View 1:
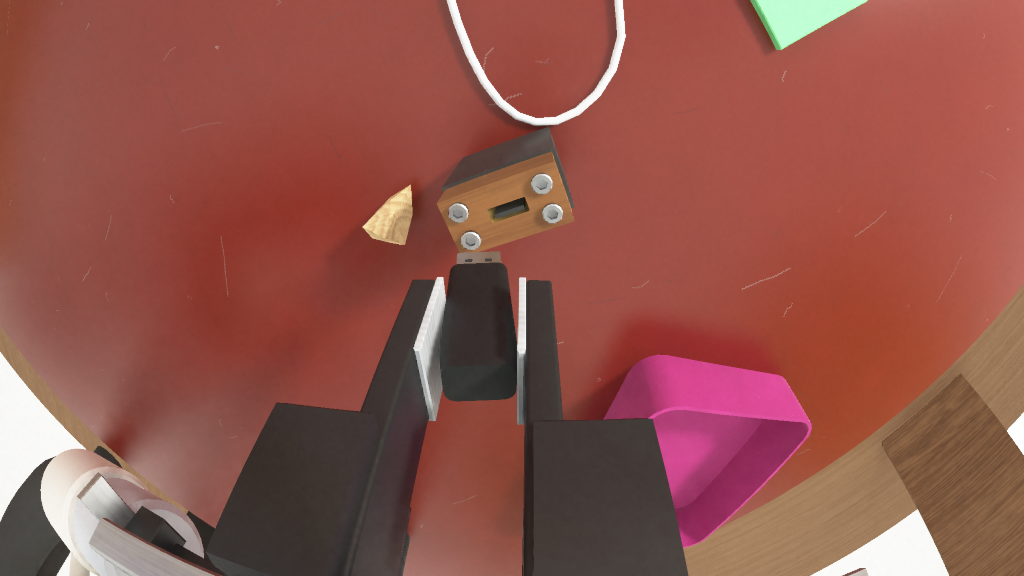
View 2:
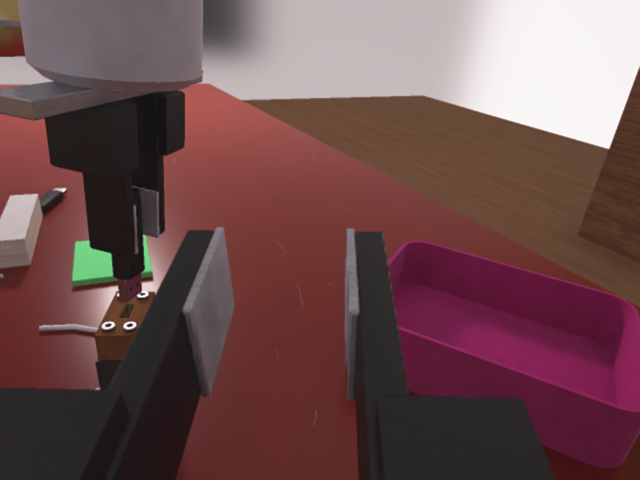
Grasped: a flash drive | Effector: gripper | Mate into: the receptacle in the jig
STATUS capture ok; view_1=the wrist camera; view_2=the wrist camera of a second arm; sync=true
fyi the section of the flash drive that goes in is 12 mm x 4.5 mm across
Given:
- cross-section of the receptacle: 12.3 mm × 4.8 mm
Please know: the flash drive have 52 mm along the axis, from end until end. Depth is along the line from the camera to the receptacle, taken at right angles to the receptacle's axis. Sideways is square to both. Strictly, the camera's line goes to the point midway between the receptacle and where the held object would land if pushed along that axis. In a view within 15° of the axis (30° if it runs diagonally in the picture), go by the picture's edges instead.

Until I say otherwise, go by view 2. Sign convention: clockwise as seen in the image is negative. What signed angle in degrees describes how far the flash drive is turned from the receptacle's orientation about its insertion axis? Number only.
-20
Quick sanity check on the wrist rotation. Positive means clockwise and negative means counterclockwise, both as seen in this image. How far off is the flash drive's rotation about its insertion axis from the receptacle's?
20°
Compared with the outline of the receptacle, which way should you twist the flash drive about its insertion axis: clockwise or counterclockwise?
Twist it counterclockwise.
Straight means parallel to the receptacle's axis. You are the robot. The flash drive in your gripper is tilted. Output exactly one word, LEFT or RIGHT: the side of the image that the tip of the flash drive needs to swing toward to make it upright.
RIGHT
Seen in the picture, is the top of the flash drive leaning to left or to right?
right
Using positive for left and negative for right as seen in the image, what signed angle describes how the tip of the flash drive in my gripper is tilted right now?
3°
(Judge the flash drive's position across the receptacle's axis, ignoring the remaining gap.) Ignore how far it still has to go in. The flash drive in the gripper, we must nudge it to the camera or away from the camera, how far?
Away from the camera, 11.5 mm.
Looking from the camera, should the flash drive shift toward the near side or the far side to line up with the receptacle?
Far side
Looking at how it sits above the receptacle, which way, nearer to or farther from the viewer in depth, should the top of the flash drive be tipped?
Toward the viewer
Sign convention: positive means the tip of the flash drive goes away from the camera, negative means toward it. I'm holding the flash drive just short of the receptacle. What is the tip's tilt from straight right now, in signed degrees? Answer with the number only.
-6
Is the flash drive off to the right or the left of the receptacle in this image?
The right
